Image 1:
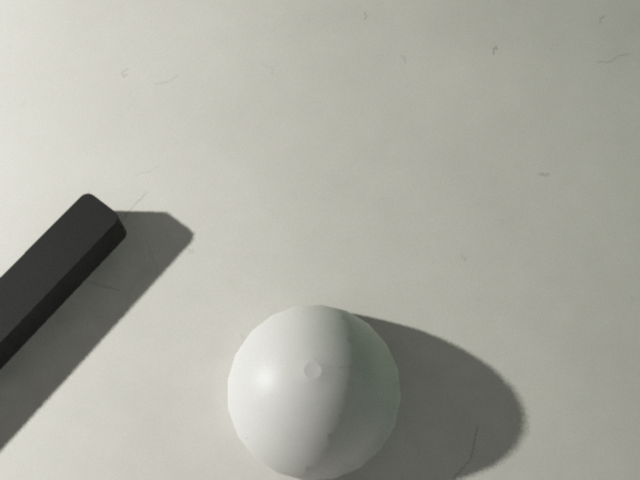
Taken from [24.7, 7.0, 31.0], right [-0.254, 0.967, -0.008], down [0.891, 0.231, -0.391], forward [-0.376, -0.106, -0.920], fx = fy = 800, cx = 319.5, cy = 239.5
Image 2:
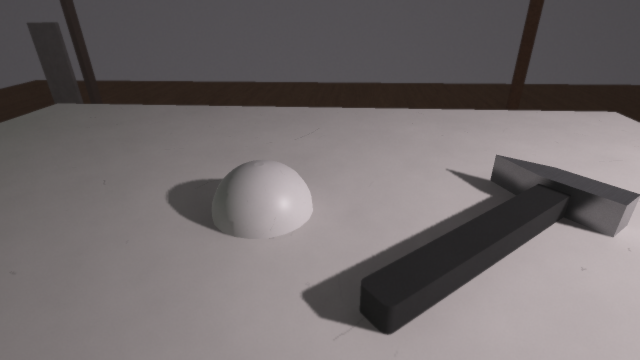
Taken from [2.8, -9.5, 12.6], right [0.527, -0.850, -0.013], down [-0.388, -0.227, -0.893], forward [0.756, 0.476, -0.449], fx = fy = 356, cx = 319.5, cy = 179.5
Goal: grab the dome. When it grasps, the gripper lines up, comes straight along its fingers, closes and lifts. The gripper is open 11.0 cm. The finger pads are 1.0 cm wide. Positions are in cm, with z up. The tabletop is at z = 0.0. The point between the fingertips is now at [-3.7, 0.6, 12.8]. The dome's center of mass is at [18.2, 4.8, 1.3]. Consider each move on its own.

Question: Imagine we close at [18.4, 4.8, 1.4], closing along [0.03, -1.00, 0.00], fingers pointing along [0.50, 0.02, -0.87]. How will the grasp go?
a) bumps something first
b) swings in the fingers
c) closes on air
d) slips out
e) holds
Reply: e

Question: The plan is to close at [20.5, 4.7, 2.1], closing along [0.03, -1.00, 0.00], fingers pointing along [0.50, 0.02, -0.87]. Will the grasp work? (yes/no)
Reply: no

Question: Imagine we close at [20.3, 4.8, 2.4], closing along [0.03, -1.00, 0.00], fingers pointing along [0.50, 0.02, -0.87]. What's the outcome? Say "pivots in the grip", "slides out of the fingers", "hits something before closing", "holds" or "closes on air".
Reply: slides out of the fingers
